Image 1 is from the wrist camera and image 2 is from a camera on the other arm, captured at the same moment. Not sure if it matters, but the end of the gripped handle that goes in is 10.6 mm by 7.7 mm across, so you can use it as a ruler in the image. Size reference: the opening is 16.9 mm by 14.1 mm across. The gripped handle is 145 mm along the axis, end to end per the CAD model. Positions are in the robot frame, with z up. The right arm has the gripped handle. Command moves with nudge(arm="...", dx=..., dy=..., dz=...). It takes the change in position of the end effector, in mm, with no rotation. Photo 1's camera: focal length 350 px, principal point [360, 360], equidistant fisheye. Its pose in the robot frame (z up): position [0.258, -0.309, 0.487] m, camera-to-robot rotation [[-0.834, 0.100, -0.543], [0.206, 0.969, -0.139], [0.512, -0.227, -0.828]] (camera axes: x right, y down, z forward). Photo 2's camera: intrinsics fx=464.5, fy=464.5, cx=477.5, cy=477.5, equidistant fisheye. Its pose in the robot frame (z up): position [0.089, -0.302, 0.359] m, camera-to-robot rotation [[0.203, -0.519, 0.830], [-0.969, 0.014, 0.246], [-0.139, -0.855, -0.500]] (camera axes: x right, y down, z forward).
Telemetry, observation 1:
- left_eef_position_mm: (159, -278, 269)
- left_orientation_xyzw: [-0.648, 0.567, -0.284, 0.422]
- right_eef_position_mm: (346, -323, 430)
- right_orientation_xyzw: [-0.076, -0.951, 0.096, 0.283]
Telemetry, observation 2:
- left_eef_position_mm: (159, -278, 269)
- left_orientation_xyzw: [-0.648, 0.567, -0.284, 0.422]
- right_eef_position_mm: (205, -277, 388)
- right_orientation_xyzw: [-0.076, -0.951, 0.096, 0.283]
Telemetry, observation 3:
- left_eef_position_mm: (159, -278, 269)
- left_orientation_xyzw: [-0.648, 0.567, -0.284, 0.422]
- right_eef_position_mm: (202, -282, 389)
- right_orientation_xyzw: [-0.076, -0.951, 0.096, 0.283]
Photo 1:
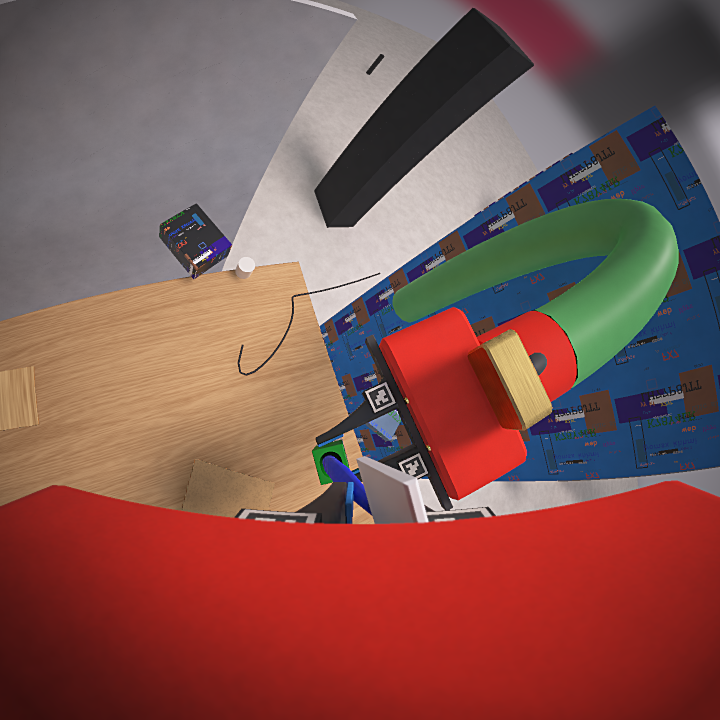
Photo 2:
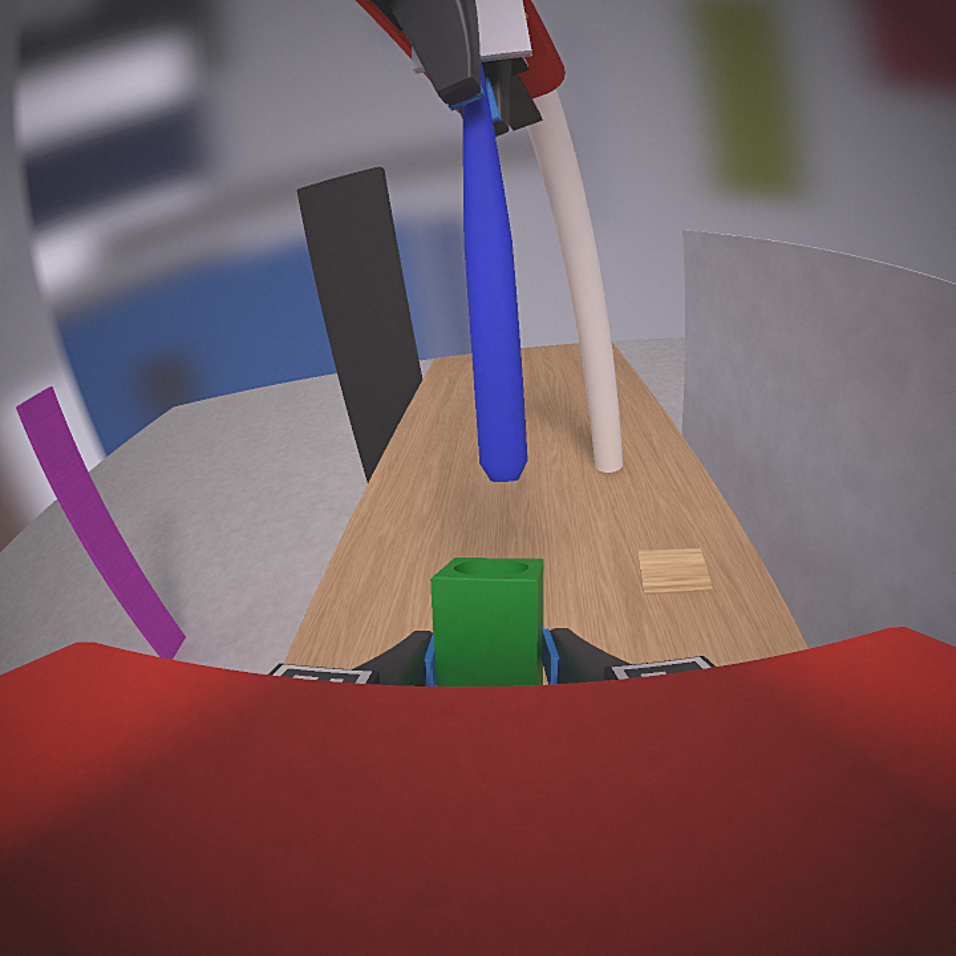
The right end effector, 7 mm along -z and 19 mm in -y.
nudge(arm="right", dx=0, dy=-19, dz=-7)

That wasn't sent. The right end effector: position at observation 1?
(346, -323, 430)
